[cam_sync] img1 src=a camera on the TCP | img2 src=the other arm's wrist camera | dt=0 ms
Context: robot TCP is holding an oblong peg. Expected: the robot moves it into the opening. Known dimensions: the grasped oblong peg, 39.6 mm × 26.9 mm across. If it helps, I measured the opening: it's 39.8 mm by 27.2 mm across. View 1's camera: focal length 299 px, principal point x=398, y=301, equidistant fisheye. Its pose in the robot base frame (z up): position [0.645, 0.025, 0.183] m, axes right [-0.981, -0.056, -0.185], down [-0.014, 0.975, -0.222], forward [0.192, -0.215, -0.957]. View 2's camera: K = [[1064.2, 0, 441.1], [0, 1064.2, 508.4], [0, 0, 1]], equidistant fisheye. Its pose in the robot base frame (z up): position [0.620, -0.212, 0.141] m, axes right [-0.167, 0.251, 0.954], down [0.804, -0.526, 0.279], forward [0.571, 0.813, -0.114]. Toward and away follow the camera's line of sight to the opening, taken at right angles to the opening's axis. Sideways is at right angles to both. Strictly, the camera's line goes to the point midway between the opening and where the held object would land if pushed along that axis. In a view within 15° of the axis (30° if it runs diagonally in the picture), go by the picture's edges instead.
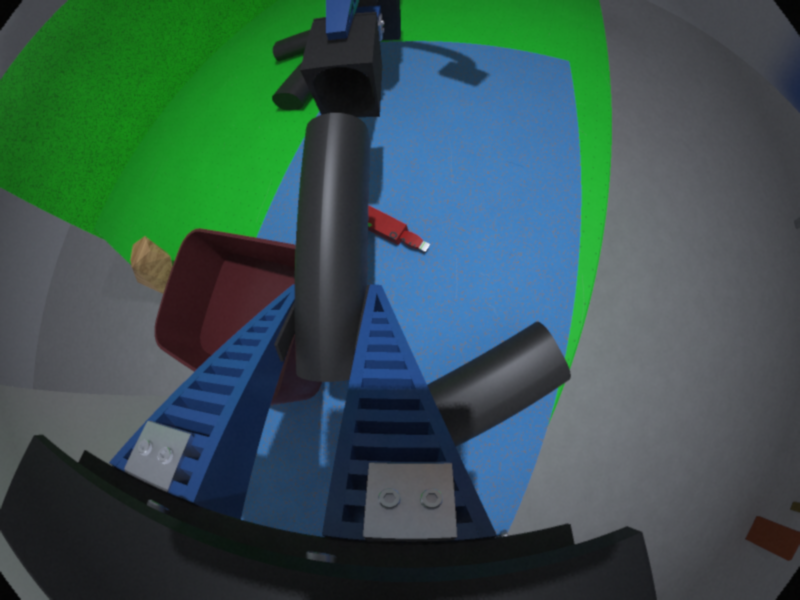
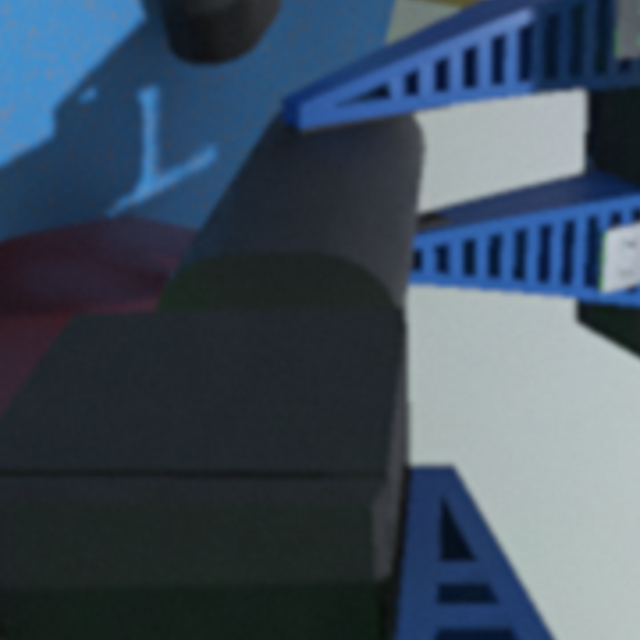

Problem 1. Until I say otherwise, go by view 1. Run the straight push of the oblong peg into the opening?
Yes. It's lined up and straight, so slide it straight in.
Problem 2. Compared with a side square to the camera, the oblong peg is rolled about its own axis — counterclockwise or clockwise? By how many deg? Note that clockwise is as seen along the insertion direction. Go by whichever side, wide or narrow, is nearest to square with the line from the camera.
14° counterclockwise
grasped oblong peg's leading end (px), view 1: x=339, y=136
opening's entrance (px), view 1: x=344, y=94
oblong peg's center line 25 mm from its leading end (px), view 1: x=336, y=186
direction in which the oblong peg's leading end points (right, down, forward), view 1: [0.00, -1.00, -0.01]
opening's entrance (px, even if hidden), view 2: x=246, y=415
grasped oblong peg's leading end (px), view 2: x=276, y=333
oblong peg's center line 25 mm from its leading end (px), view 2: x=298, y=270
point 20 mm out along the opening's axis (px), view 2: x=269, y=349
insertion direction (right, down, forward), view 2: [-0.02, 0.58, -0.82]
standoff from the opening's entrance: 25.7 mm
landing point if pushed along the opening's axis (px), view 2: x=246, y=415
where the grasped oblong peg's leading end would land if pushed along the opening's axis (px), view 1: x=344, y=94
